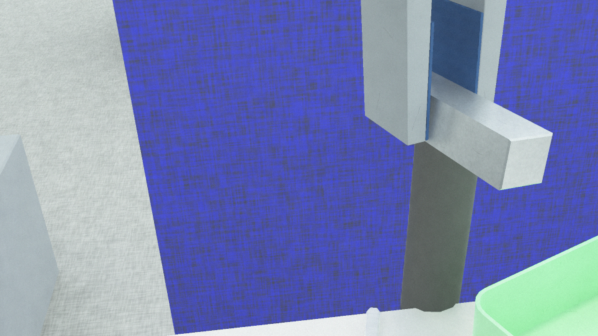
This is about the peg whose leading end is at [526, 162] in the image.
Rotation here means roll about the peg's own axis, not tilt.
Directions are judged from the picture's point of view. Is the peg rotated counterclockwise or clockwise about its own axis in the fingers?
Clockwise
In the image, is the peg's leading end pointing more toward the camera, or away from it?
Toward
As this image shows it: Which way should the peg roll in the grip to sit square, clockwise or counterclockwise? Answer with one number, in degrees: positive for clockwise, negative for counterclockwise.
-6.3
